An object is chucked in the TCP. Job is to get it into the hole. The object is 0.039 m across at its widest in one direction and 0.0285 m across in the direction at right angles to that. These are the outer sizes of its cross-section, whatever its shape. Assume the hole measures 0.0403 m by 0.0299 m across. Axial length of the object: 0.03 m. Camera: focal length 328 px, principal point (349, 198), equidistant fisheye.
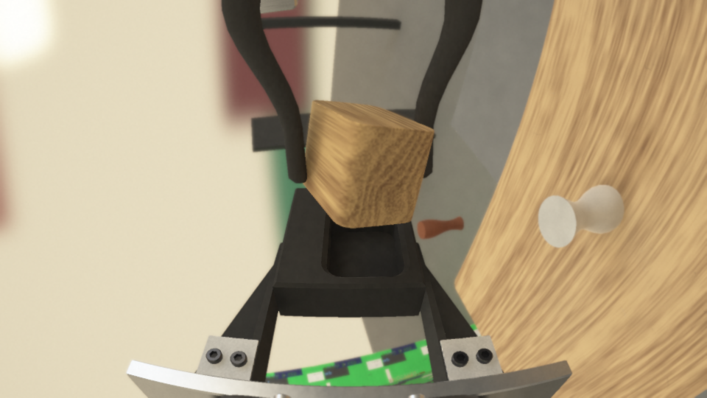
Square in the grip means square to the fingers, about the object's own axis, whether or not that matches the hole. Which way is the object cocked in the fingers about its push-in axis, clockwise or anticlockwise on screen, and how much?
anticlockwise, 27°
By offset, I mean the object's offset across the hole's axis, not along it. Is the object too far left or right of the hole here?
left
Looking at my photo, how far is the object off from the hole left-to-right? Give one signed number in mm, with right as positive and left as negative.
-4.4 mm
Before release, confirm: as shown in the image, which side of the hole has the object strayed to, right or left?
Left
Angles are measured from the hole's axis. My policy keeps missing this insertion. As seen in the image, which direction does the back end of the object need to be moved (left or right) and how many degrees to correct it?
Left, 9 degrees
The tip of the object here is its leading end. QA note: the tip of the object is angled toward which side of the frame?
Left
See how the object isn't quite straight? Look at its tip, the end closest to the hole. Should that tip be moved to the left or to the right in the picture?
Right
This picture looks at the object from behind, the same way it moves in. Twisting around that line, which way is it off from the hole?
Counterclockwise.
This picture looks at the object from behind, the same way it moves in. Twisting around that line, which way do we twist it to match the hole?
Clockwise.
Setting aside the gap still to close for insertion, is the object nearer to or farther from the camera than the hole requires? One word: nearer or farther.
nearer
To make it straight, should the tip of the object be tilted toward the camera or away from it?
The tip should be tilted 11° away from the camera.
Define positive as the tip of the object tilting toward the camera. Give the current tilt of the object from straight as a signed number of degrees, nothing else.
11
